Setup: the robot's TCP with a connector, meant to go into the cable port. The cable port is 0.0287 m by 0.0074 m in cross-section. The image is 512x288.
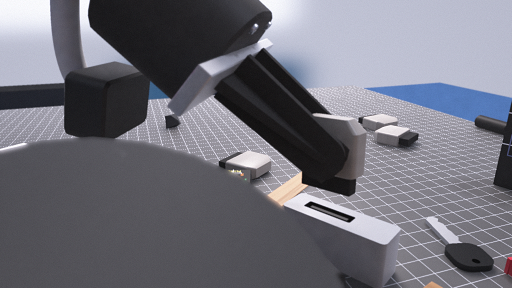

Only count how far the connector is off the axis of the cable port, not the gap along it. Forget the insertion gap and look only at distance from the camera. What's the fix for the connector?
Move it away from the camera.
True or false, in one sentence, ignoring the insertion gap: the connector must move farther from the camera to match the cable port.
True, it must move farther from the camera.
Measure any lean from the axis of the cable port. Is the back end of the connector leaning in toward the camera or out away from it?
away
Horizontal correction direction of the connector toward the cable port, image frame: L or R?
R
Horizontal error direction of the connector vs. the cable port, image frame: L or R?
L
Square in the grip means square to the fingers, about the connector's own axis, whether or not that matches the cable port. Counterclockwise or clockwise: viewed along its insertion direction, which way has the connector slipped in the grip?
It has slipped clockwise in the grip.
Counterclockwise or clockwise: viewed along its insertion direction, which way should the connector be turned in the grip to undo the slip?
It should be turned counterclockwise in the grip.
